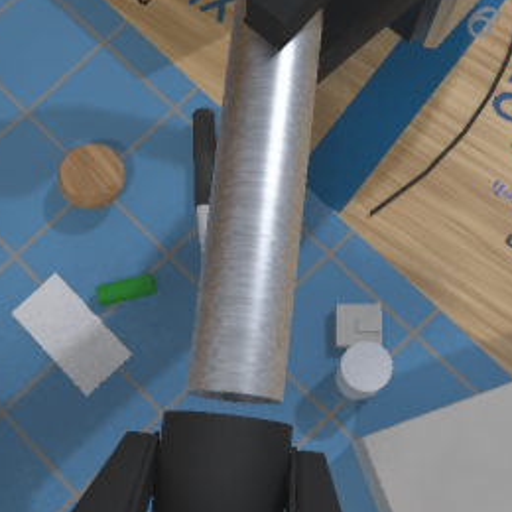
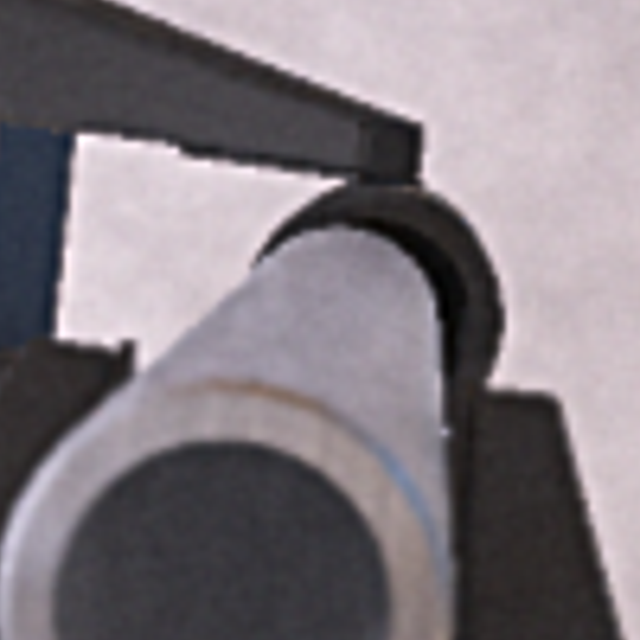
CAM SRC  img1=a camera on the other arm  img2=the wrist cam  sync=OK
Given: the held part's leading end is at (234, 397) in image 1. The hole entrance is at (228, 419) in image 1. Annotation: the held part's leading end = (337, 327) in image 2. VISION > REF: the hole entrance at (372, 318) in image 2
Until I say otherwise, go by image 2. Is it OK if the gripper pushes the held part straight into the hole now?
No. Move the held part 3.5 mm right. Then slide it straight in.
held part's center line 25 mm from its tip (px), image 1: (247, 285)
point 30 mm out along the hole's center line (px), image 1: (243, 287)
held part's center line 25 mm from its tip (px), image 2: (326, 356)
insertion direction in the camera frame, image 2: [0.01, -0.01, 1.00]
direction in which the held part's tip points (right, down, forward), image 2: [0.01, -0.01, 1.00]
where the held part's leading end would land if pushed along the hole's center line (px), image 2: (339, 323)
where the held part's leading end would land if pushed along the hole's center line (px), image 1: (231, 418)
